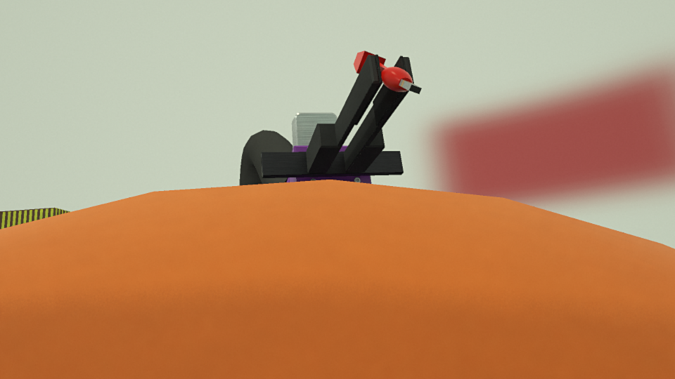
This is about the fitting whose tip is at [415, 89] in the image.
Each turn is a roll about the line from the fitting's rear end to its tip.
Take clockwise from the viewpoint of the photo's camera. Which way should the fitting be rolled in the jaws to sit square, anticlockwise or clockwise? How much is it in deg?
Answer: Anticlockwise, 16°
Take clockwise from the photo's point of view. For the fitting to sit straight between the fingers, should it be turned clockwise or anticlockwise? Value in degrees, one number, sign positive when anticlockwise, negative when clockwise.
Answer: 16
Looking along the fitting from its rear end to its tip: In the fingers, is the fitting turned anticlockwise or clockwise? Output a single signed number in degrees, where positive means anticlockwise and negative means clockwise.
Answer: 16
